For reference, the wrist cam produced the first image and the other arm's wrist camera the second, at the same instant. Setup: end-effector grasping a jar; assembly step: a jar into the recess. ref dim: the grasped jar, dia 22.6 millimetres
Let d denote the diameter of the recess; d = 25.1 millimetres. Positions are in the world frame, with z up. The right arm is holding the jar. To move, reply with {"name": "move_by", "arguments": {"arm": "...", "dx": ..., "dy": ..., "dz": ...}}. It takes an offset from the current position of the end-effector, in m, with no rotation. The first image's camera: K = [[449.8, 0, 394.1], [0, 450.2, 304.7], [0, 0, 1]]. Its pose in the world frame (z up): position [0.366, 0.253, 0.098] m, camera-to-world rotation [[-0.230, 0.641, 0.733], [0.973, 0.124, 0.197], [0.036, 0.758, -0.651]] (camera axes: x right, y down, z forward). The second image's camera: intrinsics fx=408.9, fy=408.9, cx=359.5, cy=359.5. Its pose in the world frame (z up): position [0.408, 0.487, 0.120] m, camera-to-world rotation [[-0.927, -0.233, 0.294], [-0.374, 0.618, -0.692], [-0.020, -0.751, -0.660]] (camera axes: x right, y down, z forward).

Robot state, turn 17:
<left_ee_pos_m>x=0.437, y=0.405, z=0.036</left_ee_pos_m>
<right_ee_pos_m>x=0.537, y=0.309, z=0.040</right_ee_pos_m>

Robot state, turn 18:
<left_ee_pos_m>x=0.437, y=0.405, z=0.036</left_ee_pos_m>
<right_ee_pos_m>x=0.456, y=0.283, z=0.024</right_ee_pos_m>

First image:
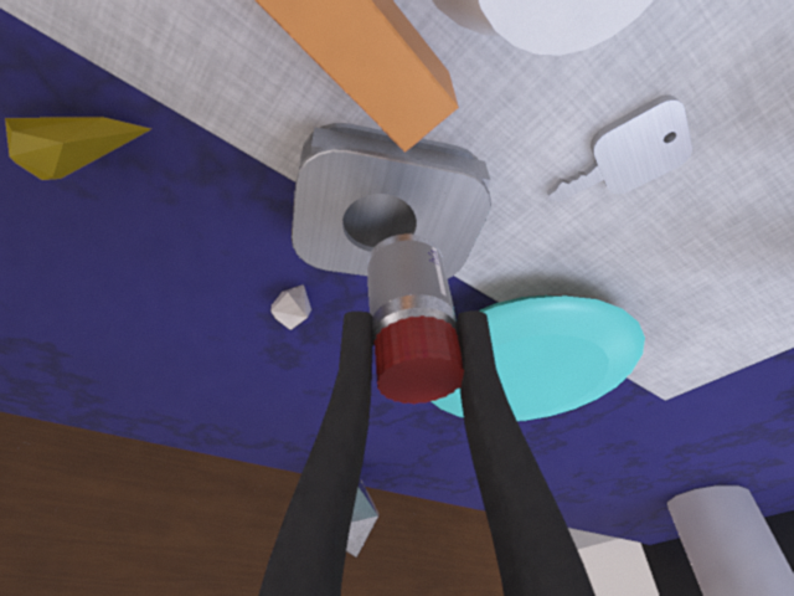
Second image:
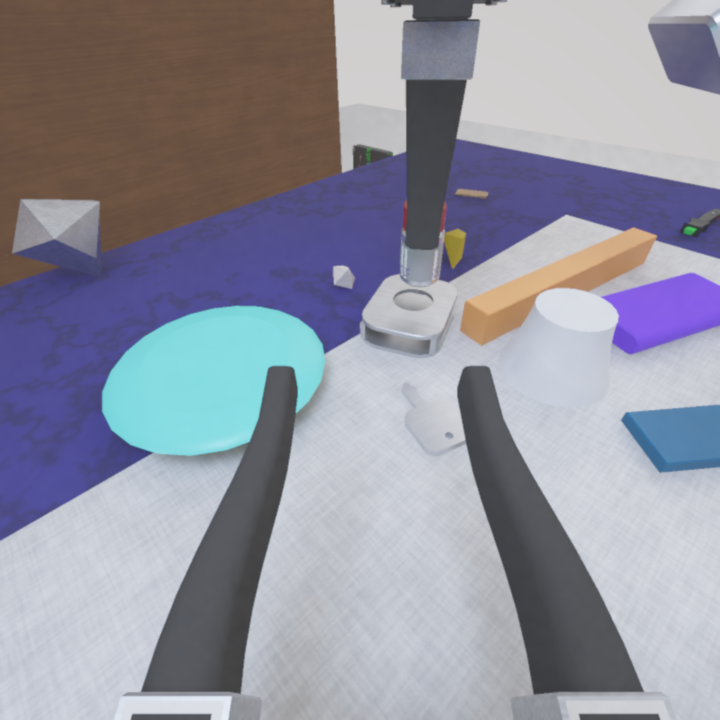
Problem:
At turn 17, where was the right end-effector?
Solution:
x=0.537, y=0.309, z=0.040

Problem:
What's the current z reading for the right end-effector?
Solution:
0.024

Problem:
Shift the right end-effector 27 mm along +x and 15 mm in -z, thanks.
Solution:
{"name": "move_by", "arguments": {"arm": "right", "dx": 0.027, "dy": 0.000, "dz": -0.015}}

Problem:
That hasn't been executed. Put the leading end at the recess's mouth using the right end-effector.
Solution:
{"name": "move_by", "arguments": {"arm": "right", "dx": 0.004, "dy": -0.006, "dz": -0.019}}
